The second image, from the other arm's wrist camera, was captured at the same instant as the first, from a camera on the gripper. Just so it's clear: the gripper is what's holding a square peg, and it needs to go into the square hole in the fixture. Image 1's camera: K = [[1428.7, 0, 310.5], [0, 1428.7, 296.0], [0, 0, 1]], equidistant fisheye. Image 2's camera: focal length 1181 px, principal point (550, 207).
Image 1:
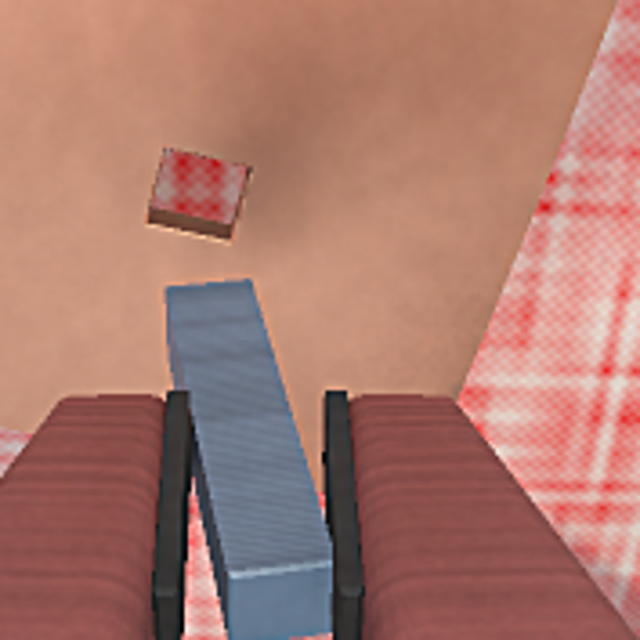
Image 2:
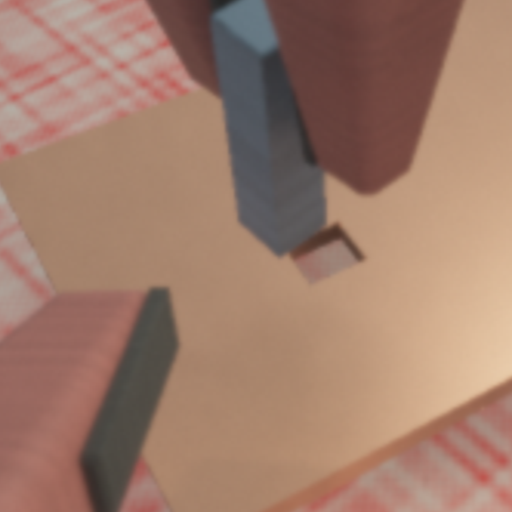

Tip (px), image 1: (208, 316)
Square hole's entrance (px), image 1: (198, 196)
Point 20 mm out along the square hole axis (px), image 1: (189, 323)
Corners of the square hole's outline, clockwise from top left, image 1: (165, 149), (251, 168), (230, 242), (147, 224)
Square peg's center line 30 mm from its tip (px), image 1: (272, 570)
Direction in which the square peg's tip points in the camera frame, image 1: [-0.20, -0.56, 0.80]
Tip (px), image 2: (283, 224)
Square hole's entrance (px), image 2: (324, 252)
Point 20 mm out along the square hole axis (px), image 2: (304, 133)
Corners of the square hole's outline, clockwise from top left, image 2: (283, 245), (337, 222), (366, 258), (311, 283)
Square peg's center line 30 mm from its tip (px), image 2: (267, 43)
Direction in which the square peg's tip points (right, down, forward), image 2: [-0.13, 0.60, 0.79]
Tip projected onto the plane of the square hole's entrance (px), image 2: (294, 282)
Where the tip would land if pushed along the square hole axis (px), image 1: (211, 253)
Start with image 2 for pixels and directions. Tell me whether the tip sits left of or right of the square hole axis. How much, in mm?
Left, 4.3 mm
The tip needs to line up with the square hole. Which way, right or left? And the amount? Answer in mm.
Right, 4.3 mm
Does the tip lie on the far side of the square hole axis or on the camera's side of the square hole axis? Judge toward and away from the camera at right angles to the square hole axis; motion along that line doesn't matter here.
Camera's side
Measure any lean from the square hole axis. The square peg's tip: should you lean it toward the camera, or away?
toward
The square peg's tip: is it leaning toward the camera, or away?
away
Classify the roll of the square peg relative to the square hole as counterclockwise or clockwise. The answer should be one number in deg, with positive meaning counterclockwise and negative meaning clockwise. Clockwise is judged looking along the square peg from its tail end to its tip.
14
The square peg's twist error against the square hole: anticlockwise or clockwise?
The twist error is anticlockwise.
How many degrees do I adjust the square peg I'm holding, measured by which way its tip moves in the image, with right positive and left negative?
4°
